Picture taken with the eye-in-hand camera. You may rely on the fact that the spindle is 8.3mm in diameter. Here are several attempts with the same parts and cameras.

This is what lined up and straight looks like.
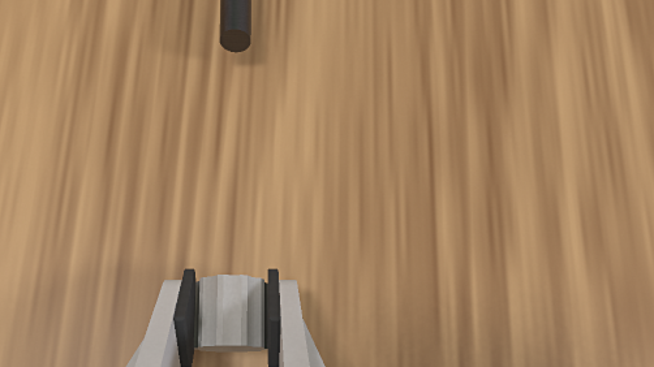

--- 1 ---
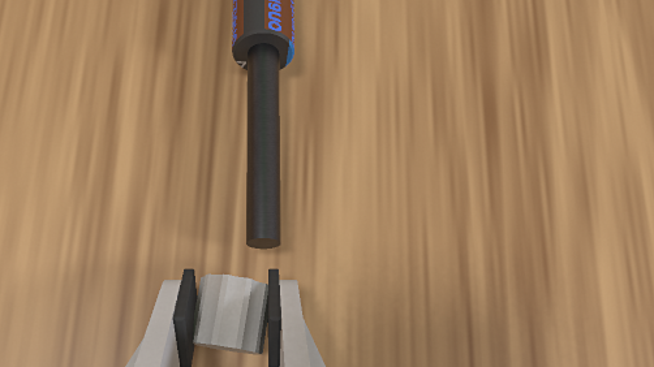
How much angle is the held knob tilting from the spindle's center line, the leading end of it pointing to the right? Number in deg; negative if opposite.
8.8
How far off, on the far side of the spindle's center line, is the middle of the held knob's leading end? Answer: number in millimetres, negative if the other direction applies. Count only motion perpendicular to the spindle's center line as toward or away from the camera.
0.0
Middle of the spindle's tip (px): (263, 243)
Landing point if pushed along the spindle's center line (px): (237, 243)

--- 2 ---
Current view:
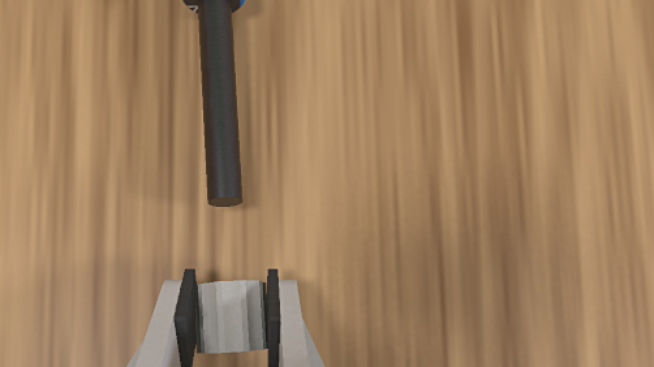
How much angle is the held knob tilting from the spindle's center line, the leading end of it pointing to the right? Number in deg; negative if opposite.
-0.1
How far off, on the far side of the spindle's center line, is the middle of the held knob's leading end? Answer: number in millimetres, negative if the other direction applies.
0.0
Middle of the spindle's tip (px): (225, 202)
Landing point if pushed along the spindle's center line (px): (225, 202)

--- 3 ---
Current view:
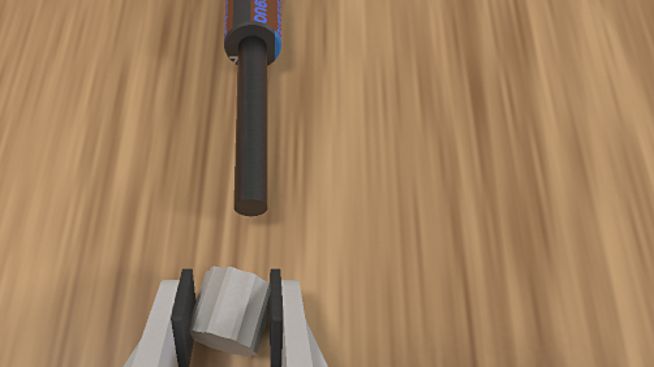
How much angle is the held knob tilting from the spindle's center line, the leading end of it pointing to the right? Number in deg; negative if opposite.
15.5
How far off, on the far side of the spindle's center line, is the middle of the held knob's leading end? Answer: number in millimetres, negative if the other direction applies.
1.2
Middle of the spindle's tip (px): (250, 208)
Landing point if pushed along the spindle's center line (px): (242, 210)

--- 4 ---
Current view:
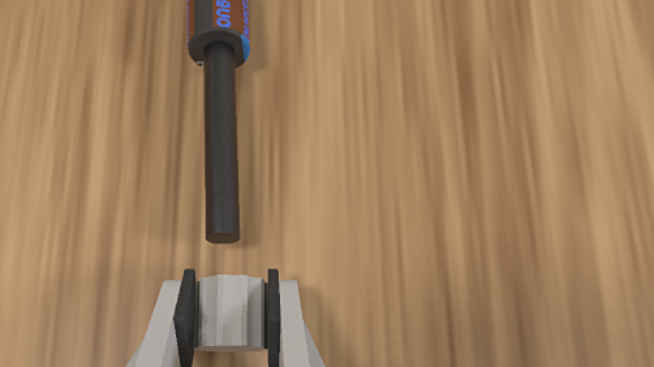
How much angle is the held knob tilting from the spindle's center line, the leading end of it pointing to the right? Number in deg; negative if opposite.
2.1
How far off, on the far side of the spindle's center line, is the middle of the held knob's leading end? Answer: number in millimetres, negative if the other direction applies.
-0.5
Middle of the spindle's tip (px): (222, 238)
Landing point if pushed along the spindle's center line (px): (230, 237)

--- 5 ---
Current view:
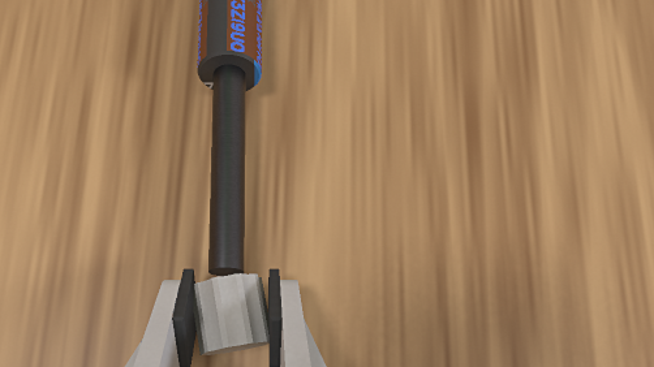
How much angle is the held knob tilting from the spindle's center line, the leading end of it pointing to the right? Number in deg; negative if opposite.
-10.3
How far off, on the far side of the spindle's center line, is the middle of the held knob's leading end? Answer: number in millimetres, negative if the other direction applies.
1.3
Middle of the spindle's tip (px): (226, 272)
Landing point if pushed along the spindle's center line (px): (226, 273)
